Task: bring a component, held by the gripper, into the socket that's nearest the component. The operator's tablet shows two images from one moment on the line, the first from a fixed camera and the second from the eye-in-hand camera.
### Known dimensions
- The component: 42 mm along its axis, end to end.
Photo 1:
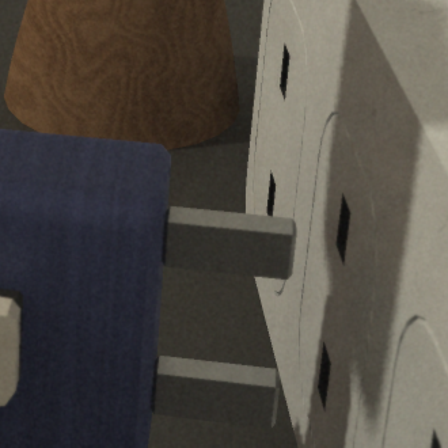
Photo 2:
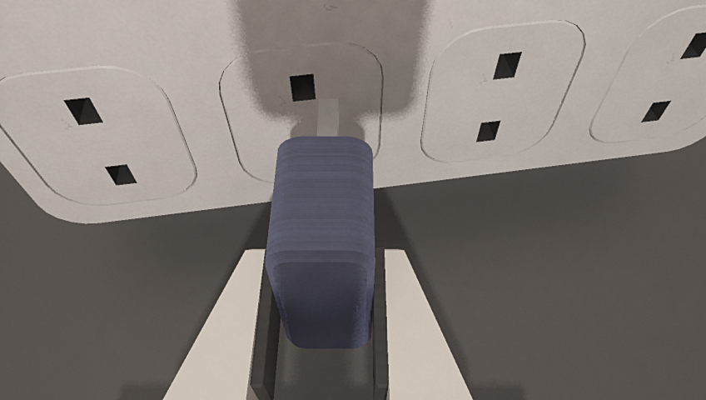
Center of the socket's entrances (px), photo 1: x=333, y=304
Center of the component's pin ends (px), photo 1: x=285, y=326
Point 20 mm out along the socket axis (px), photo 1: x=176, y=299
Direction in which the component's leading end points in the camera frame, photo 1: [0.99, 0.09, -0.15]
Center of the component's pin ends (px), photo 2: x=331, y=141
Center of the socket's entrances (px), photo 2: x=306, y=122
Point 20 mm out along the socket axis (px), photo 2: x=316, y=189
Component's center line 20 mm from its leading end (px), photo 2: x=328, y=213
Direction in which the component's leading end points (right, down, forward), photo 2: [0.00, -0.82, 0.57]
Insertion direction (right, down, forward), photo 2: [-0.15, -0.81, 0.57]
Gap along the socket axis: 7 mm
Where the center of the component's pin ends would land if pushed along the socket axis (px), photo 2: x=327, y=120
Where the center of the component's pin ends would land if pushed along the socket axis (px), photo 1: x=340, y=327

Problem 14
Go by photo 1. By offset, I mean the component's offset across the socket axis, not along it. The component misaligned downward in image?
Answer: Yes

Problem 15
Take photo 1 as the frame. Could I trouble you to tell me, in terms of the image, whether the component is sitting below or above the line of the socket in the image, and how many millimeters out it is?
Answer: Below, 3 mm

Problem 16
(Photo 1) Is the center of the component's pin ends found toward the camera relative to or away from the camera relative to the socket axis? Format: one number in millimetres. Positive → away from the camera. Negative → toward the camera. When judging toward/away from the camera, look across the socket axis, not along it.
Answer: -4

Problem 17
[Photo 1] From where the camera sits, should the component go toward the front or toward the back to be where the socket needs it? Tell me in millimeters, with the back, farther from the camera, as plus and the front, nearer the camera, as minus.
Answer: +4 mm

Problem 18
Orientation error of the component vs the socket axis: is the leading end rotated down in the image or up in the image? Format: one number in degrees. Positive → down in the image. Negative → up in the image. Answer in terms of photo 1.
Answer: 5

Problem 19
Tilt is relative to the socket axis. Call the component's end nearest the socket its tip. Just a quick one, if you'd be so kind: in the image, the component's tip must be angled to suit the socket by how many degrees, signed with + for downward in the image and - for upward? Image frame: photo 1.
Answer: -5°

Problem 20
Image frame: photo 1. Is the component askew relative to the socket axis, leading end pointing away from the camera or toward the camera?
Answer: Toward

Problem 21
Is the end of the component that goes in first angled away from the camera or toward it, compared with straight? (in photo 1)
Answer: toward

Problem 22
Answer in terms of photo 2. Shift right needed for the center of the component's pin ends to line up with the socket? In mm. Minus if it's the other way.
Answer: -5

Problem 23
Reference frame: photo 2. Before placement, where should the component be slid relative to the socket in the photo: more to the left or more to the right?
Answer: It should be slid more to the left.
